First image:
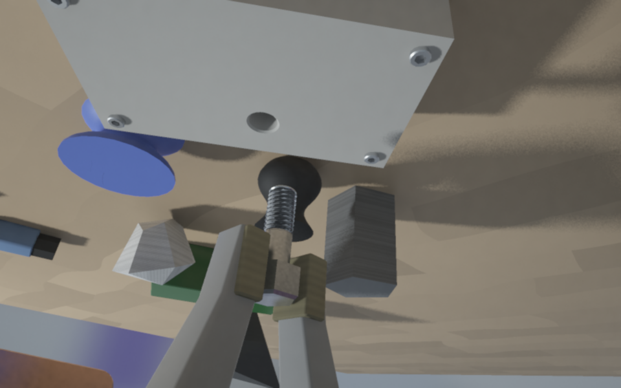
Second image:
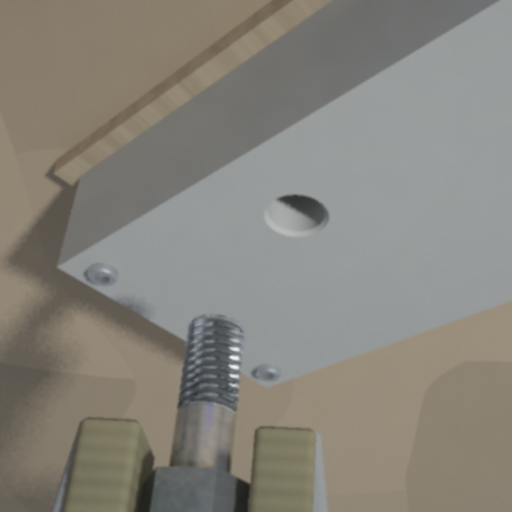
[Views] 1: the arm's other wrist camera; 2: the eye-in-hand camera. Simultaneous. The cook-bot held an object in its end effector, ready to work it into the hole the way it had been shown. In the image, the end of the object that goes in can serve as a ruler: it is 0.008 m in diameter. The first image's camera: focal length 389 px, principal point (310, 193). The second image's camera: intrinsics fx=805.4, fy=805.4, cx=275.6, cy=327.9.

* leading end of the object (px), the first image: (283, 192)
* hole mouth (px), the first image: (262, 123)
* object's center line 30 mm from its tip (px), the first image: (270, 298)
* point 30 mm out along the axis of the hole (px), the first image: (246, 215)
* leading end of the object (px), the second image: (216, 327)
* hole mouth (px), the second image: (296, 216)
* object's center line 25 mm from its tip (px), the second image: (195, 504)
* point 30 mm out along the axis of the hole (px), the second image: (283, 398)
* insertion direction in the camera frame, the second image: [0.07, -0.85, 0.52]
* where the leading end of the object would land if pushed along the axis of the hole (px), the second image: (230, 220)
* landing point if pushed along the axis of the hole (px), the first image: (290, 138)
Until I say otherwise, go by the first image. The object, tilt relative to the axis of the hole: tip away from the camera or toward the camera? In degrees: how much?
away, 1 deg
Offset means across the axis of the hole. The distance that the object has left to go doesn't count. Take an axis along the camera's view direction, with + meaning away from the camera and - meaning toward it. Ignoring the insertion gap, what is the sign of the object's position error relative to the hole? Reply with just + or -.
+
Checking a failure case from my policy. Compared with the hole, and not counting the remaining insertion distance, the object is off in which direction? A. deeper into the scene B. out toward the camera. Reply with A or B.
A
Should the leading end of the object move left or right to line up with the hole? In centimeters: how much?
left, 0.87 cm
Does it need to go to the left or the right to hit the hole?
left
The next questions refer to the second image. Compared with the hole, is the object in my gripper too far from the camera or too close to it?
It's too far from the camera.
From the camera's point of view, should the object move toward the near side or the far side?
Toward the near side.
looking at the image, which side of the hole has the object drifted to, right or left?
left
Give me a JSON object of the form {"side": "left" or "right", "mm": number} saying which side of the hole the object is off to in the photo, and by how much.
{"side": "left", "mm": 9.7}
